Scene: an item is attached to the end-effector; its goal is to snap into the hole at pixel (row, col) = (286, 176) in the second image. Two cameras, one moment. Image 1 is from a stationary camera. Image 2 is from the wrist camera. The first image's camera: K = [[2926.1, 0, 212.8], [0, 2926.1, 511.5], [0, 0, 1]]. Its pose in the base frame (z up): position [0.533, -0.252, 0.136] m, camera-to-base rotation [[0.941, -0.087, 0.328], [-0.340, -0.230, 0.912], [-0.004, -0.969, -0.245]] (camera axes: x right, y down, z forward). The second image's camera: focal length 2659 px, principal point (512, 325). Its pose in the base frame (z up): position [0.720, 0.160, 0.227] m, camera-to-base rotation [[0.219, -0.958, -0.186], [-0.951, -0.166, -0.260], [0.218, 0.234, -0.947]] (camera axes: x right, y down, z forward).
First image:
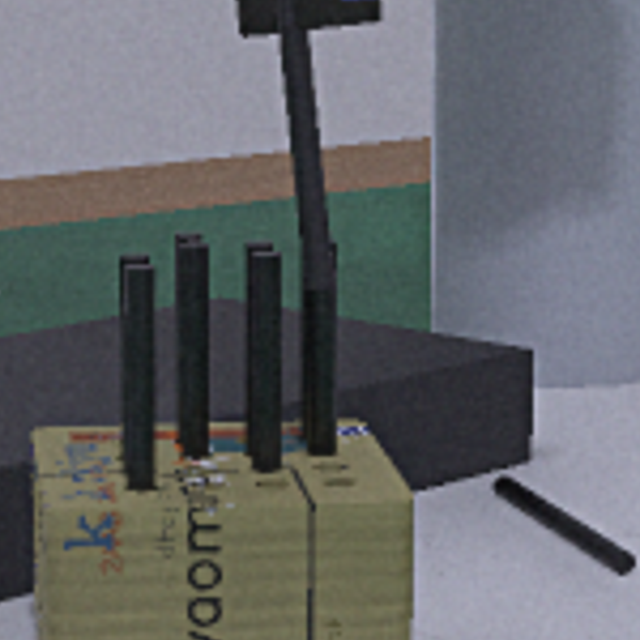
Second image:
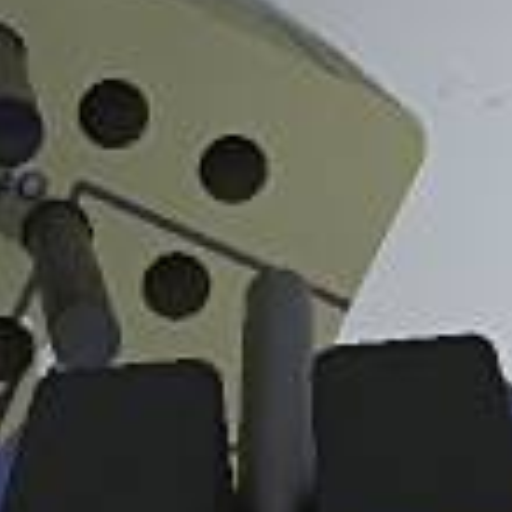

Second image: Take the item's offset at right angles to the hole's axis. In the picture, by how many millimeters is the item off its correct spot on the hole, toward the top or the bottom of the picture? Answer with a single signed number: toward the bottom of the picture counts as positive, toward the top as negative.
-5 mm

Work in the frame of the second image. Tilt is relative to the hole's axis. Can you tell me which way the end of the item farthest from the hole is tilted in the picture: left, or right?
Left

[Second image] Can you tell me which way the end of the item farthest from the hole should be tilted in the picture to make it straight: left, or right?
Right

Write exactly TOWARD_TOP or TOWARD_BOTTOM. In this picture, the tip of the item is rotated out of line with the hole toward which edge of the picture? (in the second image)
TOWARD_TOP

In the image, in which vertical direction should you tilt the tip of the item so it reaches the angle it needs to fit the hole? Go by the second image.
Down
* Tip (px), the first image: (320, 288)
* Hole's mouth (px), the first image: (273, 484)
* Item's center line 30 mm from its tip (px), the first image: (298, 77)
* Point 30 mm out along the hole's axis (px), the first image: (274, 279)
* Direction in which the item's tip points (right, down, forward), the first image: [0.11, 0.98, 0.15]
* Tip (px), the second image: (278, 300)
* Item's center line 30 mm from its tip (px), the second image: (278, 453)
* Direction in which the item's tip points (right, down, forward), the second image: [-0.08, -0.28, 0.96]
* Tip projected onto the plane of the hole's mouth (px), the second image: (225, 211)
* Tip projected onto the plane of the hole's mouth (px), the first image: (319, 484)

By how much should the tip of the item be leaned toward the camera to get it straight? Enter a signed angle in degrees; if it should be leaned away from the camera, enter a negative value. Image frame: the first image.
-5°

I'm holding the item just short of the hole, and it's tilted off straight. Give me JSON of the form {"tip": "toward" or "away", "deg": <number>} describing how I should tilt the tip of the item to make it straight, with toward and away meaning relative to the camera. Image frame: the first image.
{"tip": "away", "deg": 5}
